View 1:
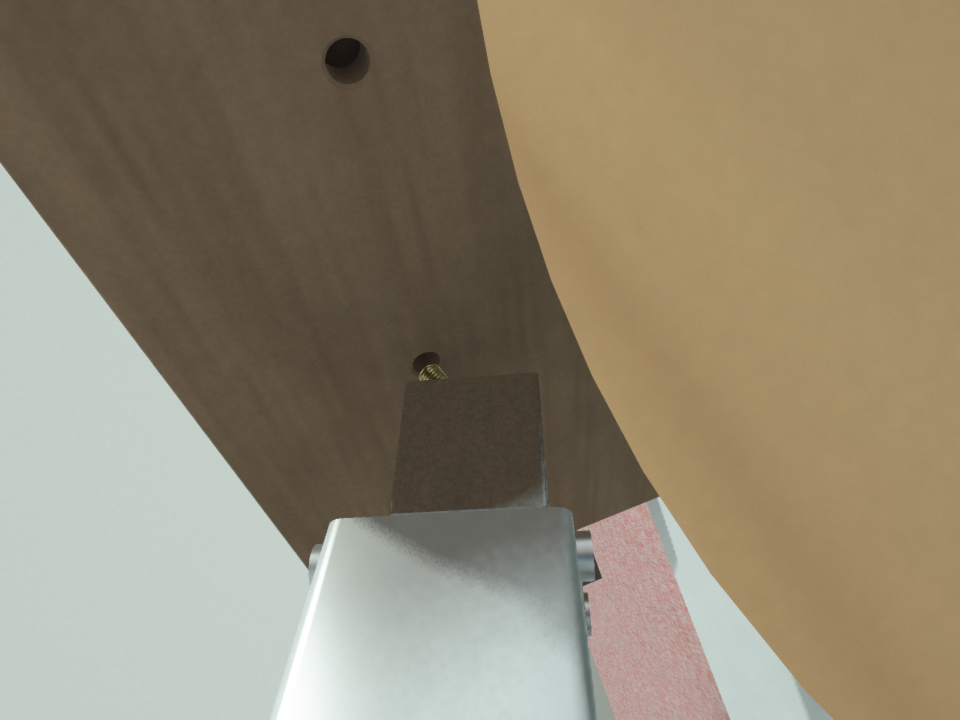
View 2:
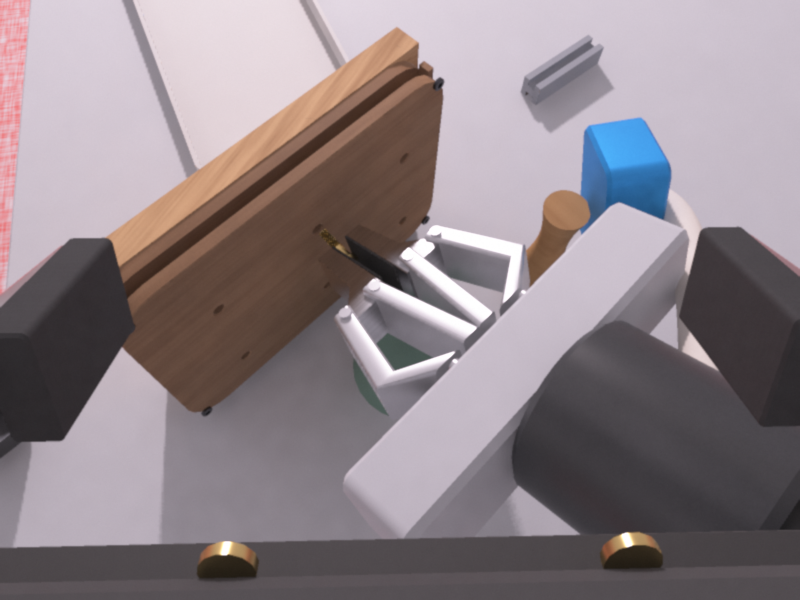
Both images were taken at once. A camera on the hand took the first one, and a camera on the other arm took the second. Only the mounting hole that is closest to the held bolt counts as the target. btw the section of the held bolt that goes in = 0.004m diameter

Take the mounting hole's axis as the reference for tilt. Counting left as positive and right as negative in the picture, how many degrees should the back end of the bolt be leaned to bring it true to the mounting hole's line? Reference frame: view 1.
10.9°
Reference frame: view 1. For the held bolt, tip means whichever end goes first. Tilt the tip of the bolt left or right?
Right
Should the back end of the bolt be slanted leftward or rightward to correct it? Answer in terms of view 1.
It should be slanted leftward.
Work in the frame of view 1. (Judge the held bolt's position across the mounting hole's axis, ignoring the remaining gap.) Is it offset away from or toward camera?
Toward
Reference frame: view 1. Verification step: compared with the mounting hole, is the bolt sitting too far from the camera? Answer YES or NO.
NO
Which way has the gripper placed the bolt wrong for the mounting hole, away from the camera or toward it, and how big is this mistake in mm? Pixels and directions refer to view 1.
Toward the camera, 0.6 mm.
